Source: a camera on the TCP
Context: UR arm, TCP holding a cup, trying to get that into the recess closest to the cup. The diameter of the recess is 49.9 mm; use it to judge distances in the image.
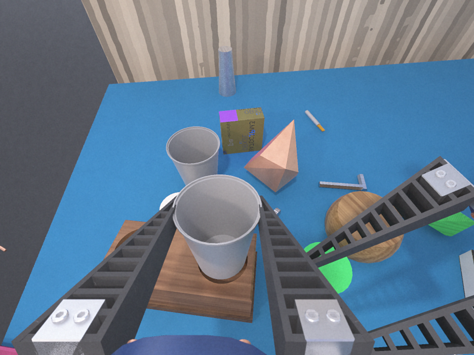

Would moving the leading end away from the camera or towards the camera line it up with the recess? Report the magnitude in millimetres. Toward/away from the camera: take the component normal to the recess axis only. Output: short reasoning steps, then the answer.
Leading end at (221, 255), recess at (222, 258)
Gap along the axis ≈ 5.0 mm
Pushed straight in, it lands at (222, 257)
Its miss has a component of 0.8 px away from the camera
Scale that way ≈ 0.94 px/mm
Offset = 0.8 / 0.94 = 0.9 mm
So: towards, 0.9 mm
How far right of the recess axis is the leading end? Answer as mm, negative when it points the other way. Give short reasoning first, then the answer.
Leading end at (221, 255), recess at (222, 258)
Gap along the axis ≈ 5.0 mm
Pushed straight in, it lands at (222, 257)
Its miss has a component of 0.6 px left
Scale that way ≈ 1.01 px/mm
Offset = 0.6 / 1.01 = 0.6 mm
So: -0.6
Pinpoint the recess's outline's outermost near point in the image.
(225, 283)
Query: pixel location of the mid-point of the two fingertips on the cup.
(219, 203)
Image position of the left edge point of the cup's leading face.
(197, 258)
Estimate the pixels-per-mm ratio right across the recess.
1.0
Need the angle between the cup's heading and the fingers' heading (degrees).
68°
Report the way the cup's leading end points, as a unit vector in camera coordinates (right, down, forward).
[0.00, 0.72, 0.70]
